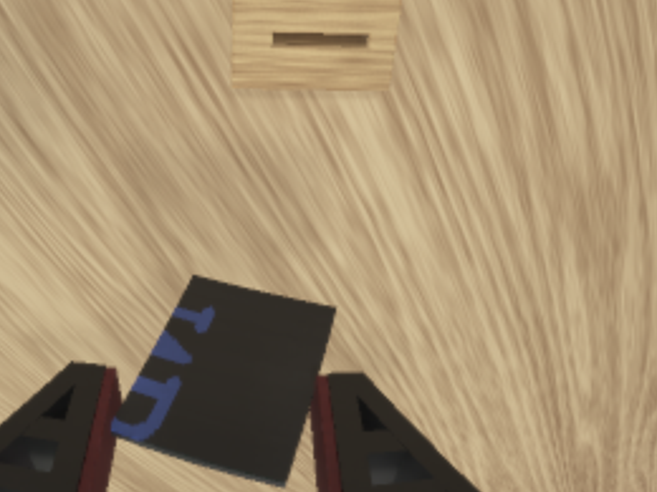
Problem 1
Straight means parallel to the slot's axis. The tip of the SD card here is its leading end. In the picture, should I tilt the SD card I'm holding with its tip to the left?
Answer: Yes
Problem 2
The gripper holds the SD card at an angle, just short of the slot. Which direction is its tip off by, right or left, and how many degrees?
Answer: Right, 16.7 degrees
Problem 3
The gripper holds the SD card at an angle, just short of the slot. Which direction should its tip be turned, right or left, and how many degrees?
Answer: Left, 16.7 degrees
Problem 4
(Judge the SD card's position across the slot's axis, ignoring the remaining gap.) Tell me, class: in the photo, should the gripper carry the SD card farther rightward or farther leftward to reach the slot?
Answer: It should carry it farther rightward.
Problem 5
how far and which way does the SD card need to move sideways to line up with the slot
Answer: 18 mm right
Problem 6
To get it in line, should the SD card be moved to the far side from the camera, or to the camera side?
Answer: To the camera side, 8 mm.
